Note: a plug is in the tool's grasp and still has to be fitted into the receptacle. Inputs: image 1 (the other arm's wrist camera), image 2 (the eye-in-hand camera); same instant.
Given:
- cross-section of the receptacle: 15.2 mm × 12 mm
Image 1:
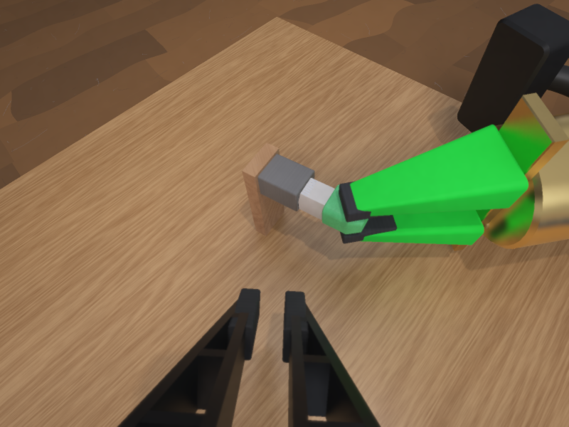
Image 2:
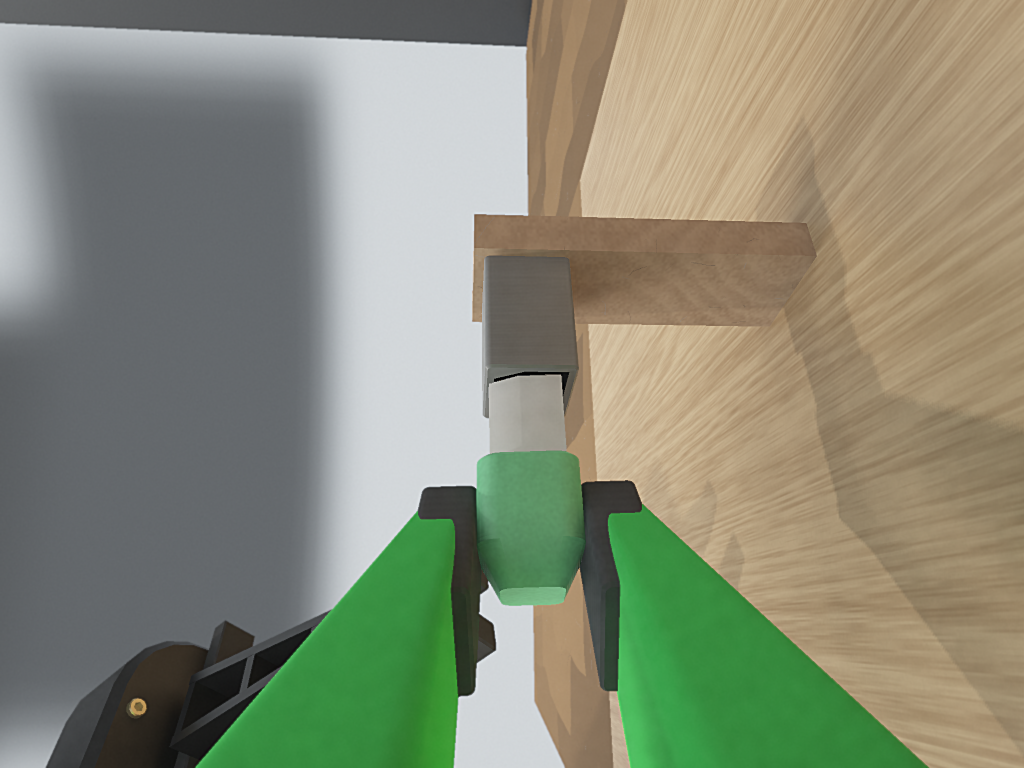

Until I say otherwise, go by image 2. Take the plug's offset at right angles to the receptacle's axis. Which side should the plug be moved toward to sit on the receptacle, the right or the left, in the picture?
right

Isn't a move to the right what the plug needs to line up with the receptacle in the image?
Yes

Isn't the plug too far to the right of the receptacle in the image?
No

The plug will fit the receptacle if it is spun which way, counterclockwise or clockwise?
clockwise

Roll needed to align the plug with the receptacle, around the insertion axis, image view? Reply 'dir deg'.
cw 5

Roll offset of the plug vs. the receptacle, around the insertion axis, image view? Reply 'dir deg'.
ccw 5
